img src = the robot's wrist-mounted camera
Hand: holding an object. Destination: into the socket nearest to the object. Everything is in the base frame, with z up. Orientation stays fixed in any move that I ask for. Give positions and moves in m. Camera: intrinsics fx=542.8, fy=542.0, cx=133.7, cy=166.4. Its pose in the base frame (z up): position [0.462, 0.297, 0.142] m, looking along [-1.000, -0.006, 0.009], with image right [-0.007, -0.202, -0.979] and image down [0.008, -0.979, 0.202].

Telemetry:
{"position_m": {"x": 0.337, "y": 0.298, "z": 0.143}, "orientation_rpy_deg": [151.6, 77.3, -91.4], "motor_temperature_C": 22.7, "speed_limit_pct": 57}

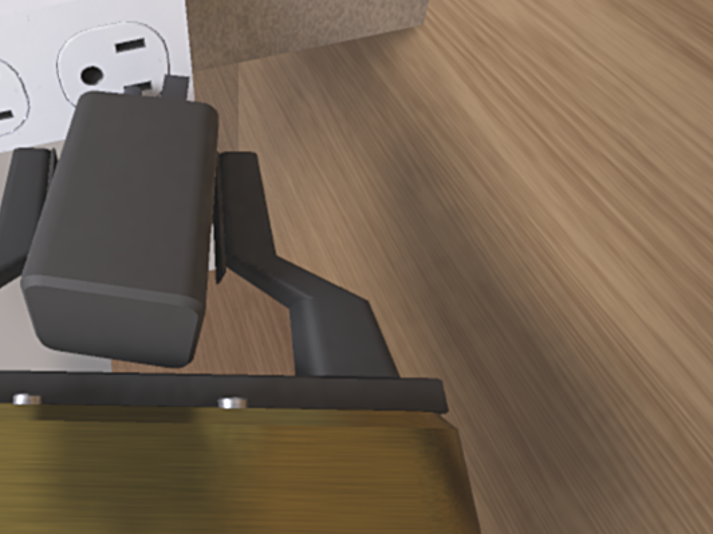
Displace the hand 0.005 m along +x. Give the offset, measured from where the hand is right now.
{"x": 0.005, "y": 0.000, "z": 0.000}
